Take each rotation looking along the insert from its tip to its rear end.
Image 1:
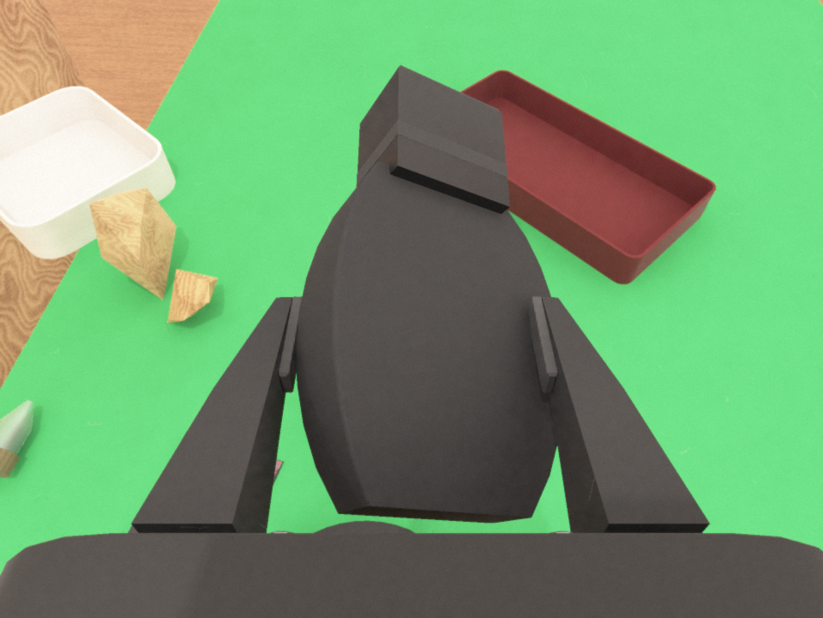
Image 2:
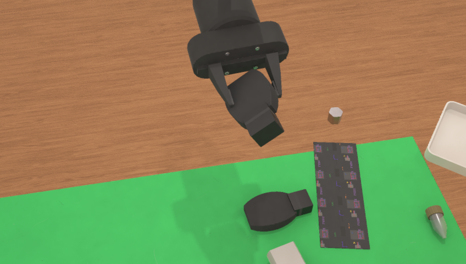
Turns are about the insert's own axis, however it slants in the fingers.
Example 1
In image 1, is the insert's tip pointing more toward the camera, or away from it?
Away
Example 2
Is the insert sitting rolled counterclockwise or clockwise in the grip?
Counterclockwise
